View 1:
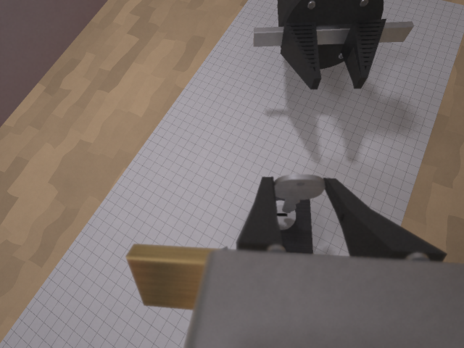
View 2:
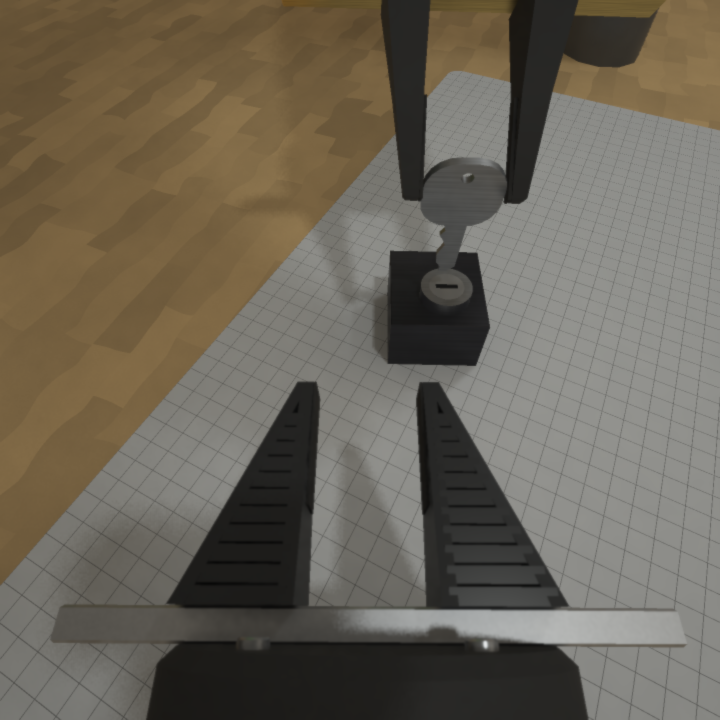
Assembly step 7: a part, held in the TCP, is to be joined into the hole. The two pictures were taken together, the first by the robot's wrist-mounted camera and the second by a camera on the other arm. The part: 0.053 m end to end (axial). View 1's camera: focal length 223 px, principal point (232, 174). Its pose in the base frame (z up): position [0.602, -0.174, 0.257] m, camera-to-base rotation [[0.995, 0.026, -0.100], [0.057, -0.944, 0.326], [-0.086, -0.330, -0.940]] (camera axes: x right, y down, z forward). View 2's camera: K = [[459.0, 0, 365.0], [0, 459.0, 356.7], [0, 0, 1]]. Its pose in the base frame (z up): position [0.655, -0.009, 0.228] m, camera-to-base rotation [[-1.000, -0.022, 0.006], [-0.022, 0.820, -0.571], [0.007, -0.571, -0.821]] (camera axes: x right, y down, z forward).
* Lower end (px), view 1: (288, 211)
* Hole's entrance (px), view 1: (281, 214)
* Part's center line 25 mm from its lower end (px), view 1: (293, 198)
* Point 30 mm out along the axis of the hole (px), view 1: (286, 207)
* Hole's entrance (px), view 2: (446, 286)
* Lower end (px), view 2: (441, 268)
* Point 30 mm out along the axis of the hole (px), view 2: (459, 229)
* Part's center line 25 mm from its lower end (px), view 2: (453, 226)
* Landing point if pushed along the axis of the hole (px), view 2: (438, 287)
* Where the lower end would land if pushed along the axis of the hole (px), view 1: (286, 214)
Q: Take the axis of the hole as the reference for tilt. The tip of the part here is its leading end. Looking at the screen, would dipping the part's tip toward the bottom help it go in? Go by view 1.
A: No
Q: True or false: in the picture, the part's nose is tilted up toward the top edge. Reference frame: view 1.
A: False
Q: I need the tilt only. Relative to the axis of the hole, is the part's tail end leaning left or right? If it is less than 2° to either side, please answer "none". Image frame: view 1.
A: none
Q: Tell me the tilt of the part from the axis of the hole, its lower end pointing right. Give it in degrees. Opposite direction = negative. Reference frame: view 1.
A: 0
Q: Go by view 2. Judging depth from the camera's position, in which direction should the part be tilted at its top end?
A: Away from the camera's position
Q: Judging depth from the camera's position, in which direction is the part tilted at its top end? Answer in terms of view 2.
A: Toward the camera's position
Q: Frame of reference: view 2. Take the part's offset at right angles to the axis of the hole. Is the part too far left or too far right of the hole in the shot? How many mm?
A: Left, 3.5 mm
